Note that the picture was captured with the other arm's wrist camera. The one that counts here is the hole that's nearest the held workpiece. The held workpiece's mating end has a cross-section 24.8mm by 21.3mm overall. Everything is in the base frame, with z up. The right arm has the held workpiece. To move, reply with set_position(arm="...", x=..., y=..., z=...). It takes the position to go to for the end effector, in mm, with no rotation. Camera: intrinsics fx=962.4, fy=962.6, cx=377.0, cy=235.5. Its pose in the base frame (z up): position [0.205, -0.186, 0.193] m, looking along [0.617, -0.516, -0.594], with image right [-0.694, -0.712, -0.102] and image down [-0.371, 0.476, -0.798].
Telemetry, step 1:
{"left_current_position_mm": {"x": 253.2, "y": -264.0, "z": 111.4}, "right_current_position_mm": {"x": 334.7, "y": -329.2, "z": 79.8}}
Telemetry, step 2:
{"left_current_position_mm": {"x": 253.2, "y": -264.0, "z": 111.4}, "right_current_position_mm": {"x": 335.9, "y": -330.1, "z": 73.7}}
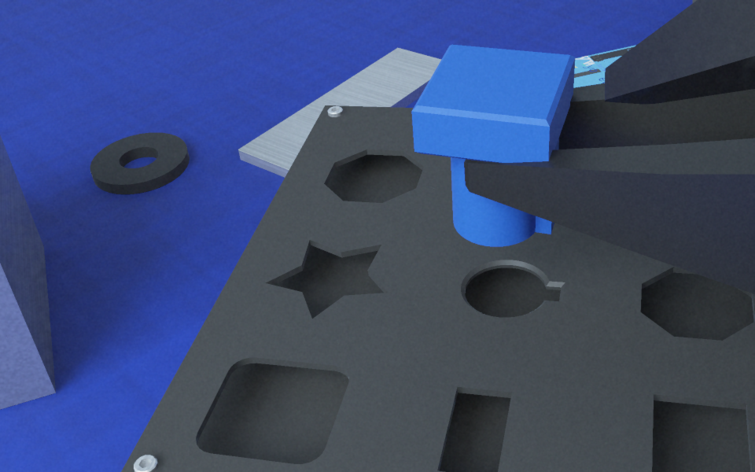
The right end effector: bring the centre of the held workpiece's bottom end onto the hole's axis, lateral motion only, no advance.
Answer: set_position(arm="right", x=336.3, y=-333.2, z=73.7)
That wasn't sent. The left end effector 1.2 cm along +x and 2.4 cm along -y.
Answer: set_position(arm="left", x=265.2, y=-288.0, z=111.4)
